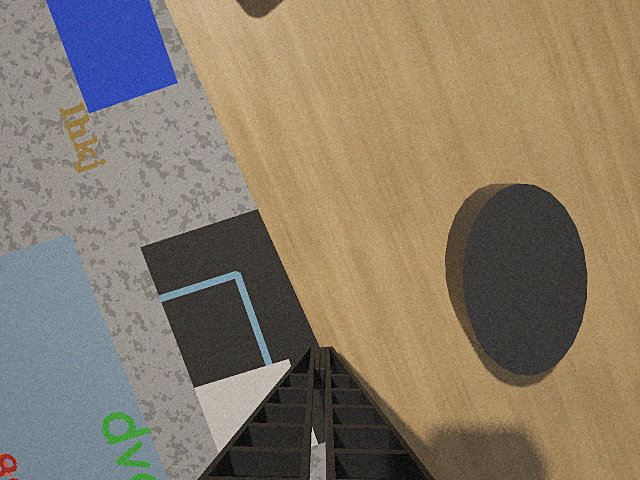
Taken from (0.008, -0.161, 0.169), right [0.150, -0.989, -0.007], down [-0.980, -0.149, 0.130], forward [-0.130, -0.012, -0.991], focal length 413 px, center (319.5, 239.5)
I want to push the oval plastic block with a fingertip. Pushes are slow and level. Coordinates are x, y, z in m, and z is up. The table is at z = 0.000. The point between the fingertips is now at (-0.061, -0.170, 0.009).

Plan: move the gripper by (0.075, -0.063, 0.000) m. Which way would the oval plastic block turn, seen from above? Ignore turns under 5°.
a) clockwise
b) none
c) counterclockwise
a
